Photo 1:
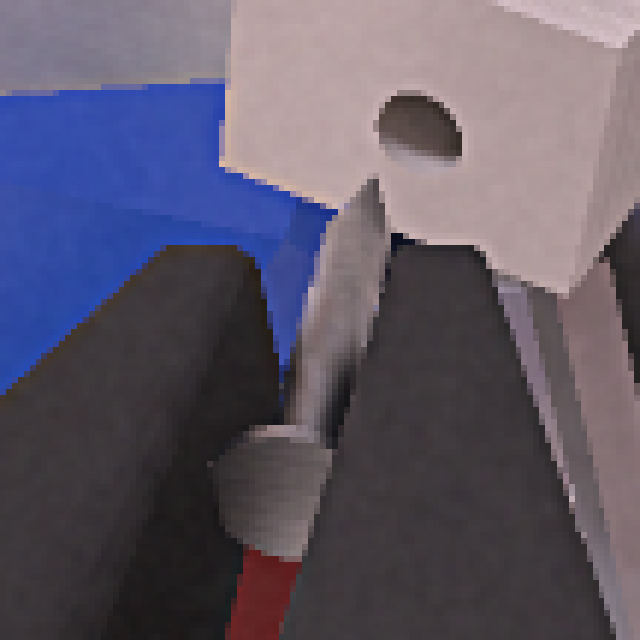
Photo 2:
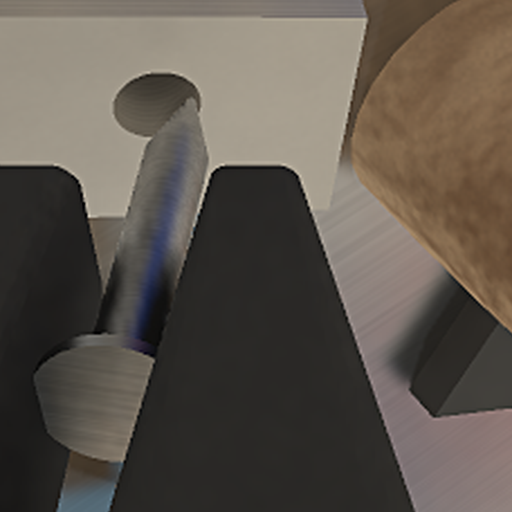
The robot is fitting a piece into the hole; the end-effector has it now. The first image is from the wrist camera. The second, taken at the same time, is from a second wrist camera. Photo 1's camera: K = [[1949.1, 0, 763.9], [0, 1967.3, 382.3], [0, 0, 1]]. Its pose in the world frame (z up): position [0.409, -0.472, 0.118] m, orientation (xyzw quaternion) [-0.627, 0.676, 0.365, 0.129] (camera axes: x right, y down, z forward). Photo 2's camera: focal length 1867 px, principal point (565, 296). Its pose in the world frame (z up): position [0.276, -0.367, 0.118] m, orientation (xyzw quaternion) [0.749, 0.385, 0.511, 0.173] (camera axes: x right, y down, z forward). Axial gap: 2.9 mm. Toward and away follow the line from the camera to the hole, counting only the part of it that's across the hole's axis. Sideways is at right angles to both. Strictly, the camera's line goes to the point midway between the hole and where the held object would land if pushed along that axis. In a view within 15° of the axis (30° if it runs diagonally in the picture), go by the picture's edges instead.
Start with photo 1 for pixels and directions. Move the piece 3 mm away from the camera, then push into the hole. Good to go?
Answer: No. That move goes the wrong way. Tilt the piece's tail end 17° up in the image and 5° away from the camera, pivoting on its leading end. Move the piece 3 mm toward the camera. Then guide it straight in.
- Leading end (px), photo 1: (373, 180)
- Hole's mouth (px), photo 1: (419, 135)
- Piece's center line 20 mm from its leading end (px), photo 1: (325, 367)
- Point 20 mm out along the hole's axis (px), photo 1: (285, 270)
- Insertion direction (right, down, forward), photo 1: [0.28, -0.52, 0.81]
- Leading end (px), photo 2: (191, 101)
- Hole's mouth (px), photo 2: (157, 105)
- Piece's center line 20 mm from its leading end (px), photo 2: (145, 279)
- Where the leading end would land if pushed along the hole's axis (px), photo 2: (185, 75)
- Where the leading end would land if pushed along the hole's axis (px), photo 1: (391, 162)

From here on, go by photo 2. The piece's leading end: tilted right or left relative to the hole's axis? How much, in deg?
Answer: 16° right

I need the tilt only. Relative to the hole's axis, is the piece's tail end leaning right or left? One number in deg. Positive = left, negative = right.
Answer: +16

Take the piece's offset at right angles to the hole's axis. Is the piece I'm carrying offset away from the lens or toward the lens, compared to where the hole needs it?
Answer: It's offset toward the lens.

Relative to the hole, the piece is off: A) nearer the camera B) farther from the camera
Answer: A
